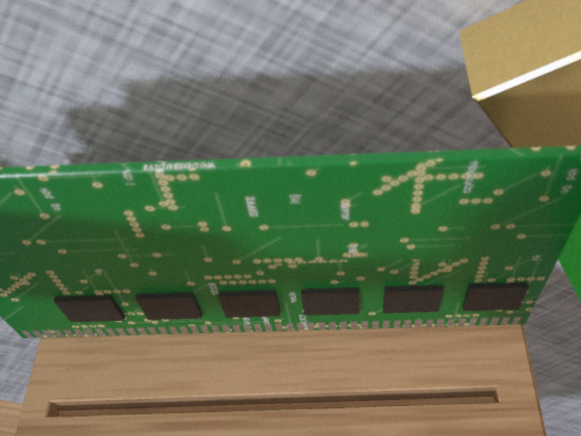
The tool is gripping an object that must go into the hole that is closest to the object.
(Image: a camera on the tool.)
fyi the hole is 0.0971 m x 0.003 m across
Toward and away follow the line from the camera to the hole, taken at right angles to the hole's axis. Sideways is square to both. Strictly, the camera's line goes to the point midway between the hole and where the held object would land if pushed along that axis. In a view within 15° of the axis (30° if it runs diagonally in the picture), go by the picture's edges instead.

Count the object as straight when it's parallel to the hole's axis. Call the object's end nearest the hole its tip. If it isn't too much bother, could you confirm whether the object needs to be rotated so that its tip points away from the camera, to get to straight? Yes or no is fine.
No
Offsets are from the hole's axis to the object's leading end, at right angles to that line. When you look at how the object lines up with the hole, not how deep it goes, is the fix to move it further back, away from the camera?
No
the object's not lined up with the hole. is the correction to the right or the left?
to the left
